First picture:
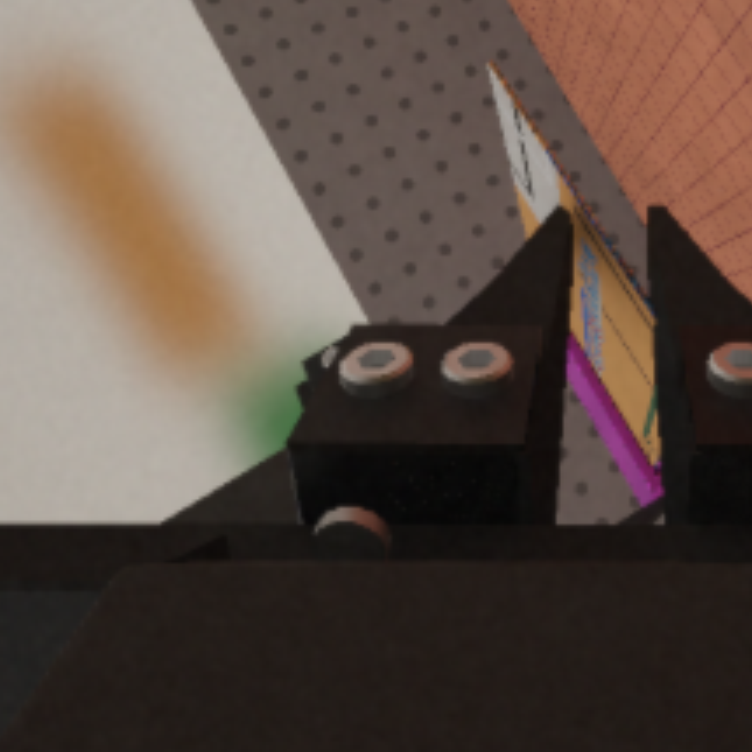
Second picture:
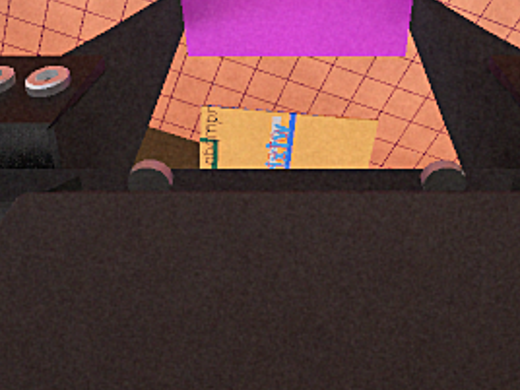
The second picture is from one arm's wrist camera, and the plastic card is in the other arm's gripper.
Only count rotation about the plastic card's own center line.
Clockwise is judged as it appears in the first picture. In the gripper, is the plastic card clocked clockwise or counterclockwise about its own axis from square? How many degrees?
counterclockwise, 31.4 degrees
